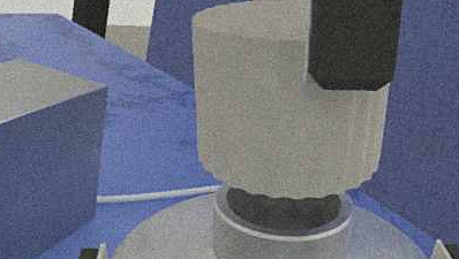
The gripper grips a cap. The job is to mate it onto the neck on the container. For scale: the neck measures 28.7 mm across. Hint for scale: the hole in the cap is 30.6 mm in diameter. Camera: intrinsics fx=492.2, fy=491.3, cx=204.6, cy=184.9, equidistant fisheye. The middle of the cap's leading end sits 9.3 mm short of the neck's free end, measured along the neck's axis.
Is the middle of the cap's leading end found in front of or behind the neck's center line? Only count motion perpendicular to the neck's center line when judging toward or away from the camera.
Behind

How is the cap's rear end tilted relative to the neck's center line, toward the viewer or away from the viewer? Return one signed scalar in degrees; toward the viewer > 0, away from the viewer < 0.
+4

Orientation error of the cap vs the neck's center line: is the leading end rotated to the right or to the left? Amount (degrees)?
2° right

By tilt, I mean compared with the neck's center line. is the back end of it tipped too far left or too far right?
left

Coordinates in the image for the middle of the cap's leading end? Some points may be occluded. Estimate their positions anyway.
(288, 150)

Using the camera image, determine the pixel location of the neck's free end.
(284, 198)

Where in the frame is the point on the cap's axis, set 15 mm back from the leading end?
(291, 78)

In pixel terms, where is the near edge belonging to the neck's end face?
(280, 236)

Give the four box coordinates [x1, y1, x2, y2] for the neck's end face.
[216, 169, 351, 236]

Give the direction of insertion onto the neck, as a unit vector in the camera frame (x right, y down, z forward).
[0.00, 0.89, 0.46]

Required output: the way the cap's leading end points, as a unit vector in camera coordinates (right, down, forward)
[0.04, 0.86, 0.52]

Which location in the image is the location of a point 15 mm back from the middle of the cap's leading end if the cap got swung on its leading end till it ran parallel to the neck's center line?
(294, 77)

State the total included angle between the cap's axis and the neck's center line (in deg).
4
